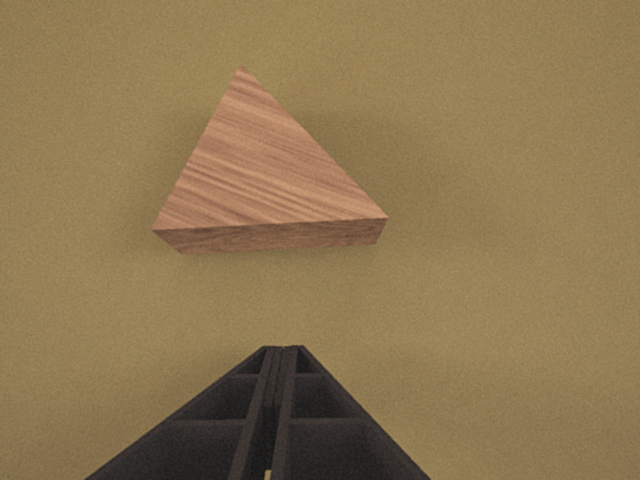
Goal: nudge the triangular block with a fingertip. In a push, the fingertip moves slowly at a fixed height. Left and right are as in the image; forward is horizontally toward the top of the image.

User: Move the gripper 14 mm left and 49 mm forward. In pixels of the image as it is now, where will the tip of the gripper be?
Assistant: [242, 213]

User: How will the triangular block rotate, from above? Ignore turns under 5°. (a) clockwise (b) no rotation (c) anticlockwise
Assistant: a

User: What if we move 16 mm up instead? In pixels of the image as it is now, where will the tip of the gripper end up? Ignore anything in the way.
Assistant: [279, 372]
